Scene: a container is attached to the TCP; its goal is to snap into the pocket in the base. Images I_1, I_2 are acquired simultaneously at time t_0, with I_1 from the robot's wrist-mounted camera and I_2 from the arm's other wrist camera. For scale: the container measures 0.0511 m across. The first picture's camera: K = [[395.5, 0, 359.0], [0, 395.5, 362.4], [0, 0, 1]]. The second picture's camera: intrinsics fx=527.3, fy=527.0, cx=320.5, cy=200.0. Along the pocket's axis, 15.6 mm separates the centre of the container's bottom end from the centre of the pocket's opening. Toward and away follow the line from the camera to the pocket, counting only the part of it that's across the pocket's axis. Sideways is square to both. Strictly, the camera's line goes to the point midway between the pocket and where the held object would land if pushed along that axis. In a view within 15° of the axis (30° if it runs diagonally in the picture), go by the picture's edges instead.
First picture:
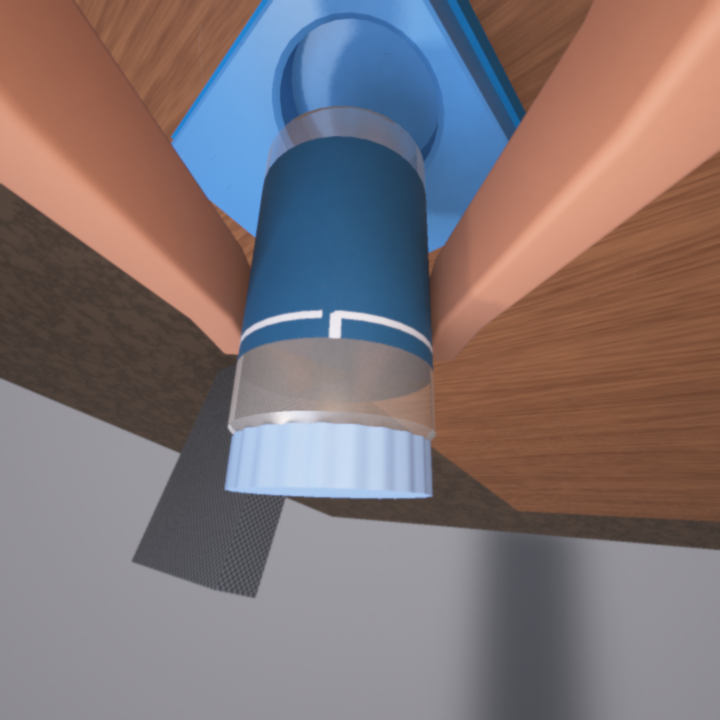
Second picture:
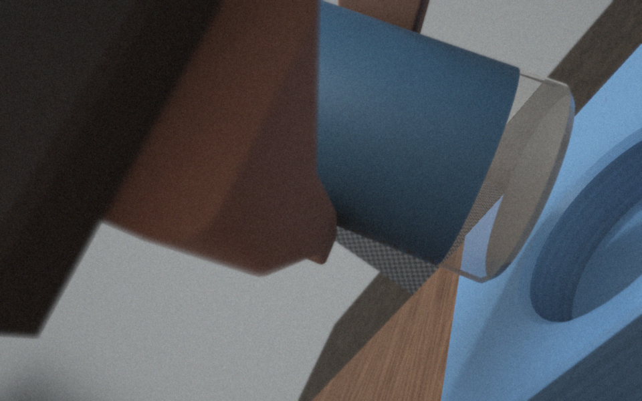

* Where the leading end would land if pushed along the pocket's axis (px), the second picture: (578, 224)
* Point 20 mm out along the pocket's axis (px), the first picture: (342, 158)
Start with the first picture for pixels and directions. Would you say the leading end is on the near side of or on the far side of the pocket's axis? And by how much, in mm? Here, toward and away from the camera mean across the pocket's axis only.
8 mm to the far side
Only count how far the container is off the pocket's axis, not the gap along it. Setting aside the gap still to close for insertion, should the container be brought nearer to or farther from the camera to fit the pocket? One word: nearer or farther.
nearer
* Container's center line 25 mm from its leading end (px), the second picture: (427, 151)
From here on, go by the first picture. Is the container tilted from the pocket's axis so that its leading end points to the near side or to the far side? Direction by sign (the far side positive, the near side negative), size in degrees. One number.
-6
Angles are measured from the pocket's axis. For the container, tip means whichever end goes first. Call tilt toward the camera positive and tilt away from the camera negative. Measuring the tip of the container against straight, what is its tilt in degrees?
+6°
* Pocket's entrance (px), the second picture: (602, 217)
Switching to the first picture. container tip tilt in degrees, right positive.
-13
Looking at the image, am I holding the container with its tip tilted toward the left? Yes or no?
Yes
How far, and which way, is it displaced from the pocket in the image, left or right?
3 mm right
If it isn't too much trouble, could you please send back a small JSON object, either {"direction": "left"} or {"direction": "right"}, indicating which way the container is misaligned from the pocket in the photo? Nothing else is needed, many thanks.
{"direction": "right"}
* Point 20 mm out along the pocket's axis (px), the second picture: (529, 166)
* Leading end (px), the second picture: (525, 188)
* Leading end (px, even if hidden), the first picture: (346, 176)
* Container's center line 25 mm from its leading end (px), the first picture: (343, 238)
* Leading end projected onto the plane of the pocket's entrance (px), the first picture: (356, 149)
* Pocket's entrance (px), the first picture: (356, 122)
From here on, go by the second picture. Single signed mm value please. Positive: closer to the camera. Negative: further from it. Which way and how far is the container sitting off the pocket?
-8
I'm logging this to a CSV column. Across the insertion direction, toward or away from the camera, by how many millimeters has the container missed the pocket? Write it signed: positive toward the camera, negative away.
-8
